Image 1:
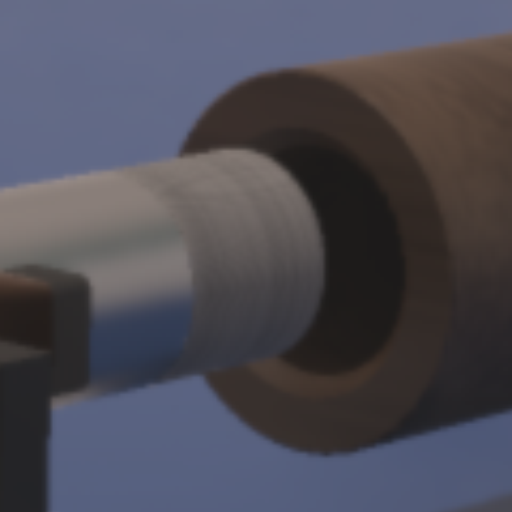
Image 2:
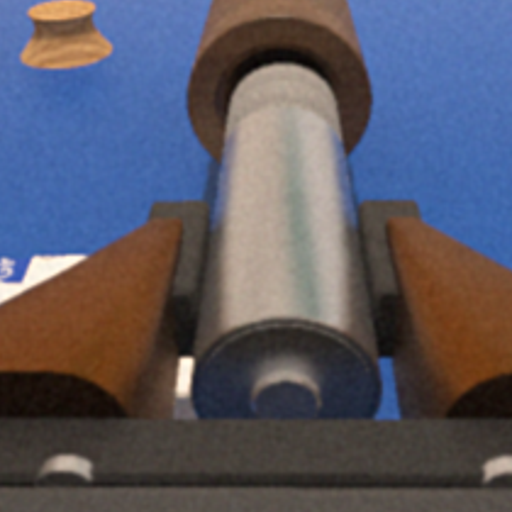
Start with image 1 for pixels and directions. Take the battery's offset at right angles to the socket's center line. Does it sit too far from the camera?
No.

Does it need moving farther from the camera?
Yes.

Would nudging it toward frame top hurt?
Yes

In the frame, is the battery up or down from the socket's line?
It's up from the line in the frame.

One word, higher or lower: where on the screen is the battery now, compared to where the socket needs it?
higher
